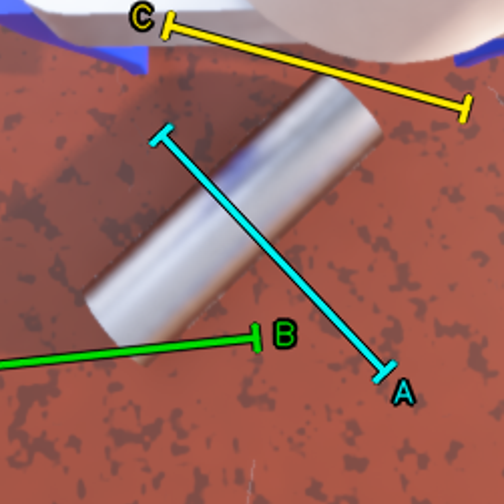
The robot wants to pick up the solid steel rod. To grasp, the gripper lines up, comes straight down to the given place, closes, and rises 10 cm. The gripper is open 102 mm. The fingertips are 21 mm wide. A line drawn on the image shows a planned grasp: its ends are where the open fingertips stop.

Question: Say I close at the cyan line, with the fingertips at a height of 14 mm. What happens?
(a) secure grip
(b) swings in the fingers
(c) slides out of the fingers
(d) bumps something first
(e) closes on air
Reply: a
